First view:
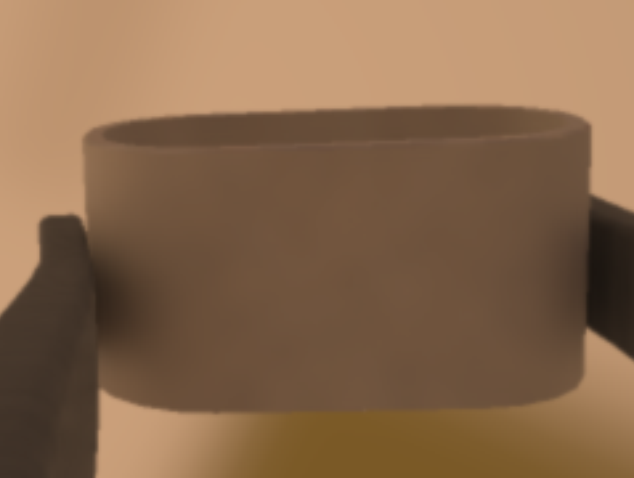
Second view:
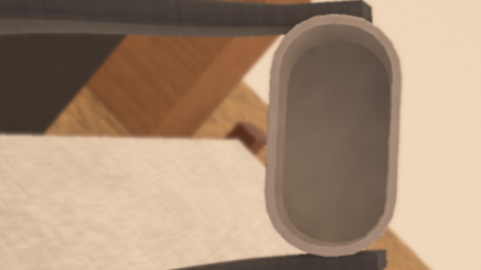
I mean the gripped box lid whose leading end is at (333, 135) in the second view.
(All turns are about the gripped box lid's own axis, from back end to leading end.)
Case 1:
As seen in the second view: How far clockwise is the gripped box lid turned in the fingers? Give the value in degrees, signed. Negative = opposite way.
6
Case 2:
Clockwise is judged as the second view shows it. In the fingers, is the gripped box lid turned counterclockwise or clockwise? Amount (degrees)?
clockwise, 6°
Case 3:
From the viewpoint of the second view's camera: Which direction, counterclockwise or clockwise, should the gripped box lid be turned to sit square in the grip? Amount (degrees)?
counterclockwise, 6°
